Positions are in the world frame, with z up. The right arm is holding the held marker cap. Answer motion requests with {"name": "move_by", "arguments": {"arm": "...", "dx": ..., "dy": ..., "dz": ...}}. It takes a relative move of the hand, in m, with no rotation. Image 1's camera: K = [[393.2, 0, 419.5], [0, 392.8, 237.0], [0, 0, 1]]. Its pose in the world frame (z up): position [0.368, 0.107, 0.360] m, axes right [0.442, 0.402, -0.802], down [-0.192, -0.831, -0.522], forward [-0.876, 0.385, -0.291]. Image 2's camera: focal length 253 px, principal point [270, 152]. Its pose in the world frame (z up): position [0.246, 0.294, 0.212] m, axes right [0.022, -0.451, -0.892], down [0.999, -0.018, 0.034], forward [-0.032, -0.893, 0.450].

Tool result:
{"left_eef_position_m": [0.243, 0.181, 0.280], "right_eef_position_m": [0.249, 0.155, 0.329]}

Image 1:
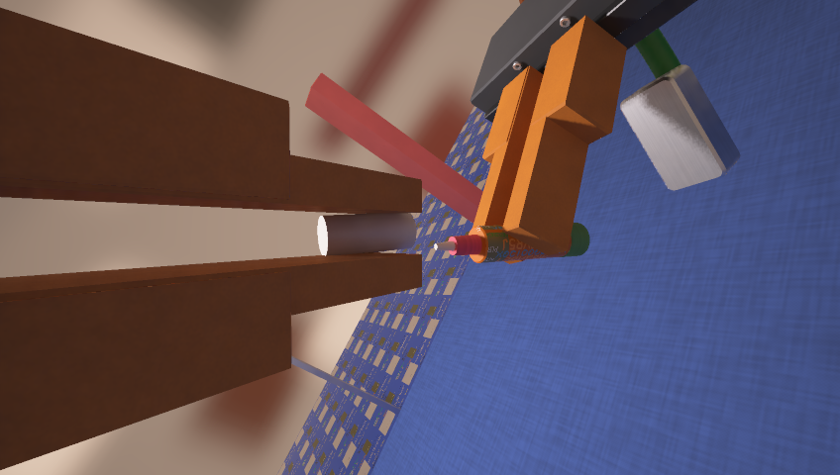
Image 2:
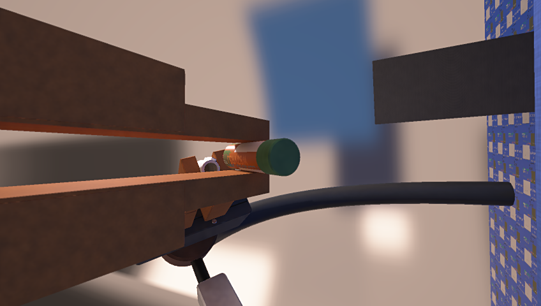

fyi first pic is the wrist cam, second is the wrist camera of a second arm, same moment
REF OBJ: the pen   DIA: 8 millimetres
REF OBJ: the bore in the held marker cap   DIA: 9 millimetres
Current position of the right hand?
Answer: [0.249, 0.155, 0.329]

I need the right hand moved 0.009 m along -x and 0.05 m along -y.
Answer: {"name": "move_by", "arguments": {"arm": "right", "dx": -0.009, "dy": -0.050, "dz": 0.000}}
